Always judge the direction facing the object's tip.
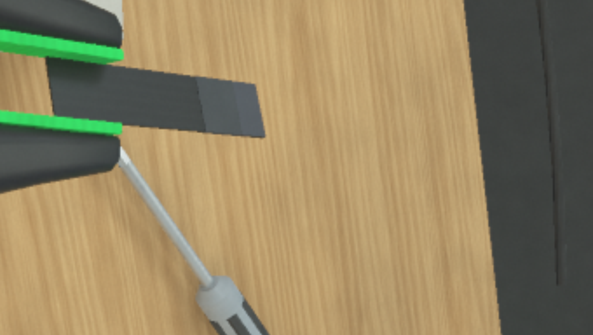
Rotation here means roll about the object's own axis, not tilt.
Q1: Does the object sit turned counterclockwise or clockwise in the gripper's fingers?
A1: clockwise

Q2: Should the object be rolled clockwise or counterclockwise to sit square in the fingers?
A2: counterclockwise

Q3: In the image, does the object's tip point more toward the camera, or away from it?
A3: away
